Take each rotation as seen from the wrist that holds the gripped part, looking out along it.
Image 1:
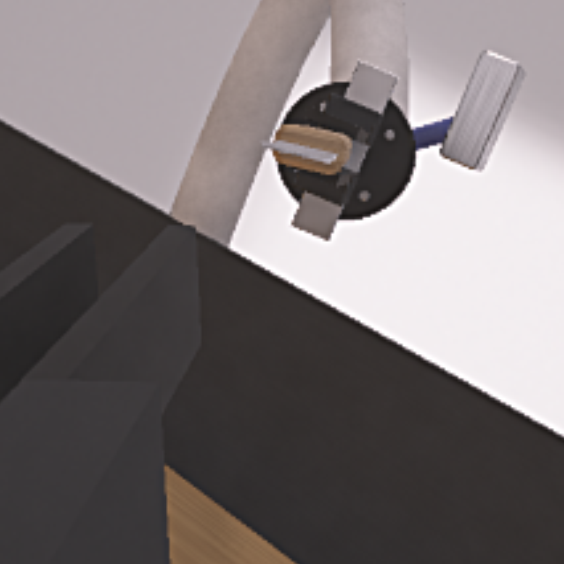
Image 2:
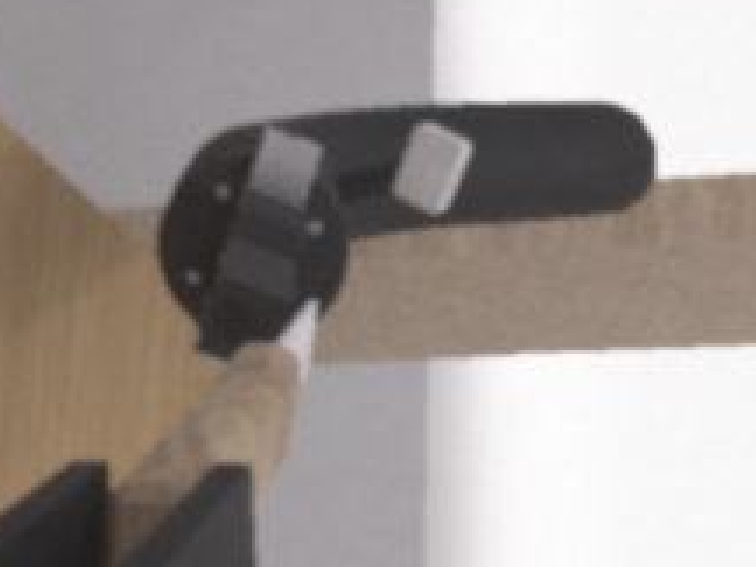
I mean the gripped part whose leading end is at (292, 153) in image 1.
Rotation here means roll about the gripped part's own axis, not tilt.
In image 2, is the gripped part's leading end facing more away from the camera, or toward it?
away
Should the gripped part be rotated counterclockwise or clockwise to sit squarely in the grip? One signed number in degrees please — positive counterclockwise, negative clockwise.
10
